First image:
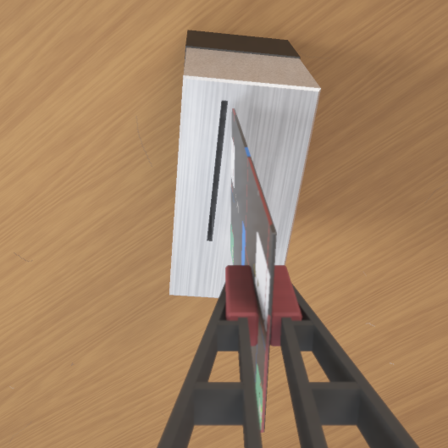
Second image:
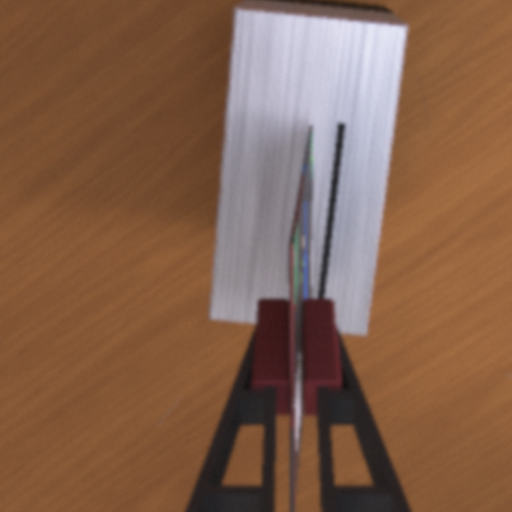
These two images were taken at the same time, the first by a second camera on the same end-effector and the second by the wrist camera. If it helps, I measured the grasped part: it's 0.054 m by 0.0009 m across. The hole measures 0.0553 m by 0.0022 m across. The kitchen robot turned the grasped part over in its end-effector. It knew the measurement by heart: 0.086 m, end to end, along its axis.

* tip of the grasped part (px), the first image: (232, 183)
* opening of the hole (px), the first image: (216, 176)
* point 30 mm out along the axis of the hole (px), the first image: (219, 216)
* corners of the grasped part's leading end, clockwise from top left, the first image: (231, 112), (234, 112), (232, 245), (230, 246)
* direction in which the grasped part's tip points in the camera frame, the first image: [-0.06, -0.49, 0.87]
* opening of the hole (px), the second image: (330, 219)
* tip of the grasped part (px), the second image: (310, 220)
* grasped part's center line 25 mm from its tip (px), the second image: (306, 255)
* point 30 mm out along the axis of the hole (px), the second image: (332, 257)
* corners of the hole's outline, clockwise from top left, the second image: (337, 122), (345, 123), (323, 310), (315, 309)
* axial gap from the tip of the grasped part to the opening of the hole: 4 mm
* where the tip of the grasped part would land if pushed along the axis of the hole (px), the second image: (311, 215)
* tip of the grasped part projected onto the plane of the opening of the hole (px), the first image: (231, 178)
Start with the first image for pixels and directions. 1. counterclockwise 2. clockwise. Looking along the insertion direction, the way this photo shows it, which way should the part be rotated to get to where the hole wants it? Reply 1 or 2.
2
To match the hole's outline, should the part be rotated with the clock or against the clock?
with
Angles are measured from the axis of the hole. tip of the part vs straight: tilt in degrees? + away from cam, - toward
+2°
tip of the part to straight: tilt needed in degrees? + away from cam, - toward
-2°
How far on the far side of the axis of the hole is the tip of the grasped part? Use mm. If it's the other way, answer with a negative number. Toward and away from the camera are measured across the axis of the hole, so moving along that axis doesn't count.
+1
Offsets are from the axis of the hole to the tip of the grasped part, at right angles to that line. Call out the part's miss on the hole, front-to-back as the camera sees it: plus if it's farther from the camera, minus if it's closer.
+1 mm
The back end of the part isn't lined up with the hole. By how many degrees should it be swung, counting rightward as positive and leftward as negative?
-2°
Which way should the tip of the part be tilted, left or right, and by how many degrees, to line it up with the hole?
Right, 2 degrees
